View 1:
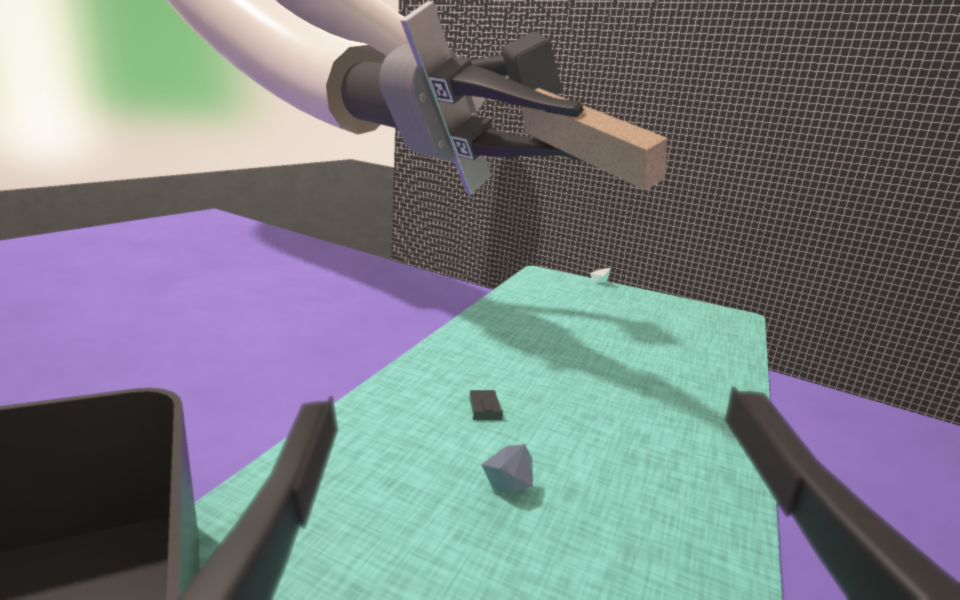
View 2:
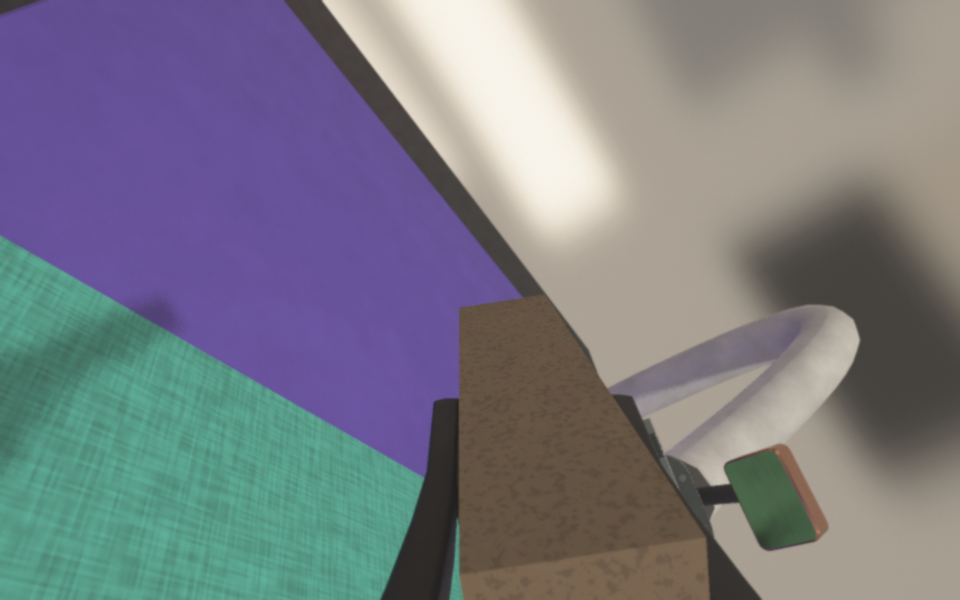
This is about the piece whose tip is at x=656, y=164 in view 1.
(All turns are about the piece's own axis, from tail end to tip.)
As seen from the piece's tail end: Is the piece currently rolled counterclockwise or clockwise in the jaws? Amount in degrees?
counterclockwise, 7°

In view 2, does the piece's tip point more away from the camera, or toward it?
away
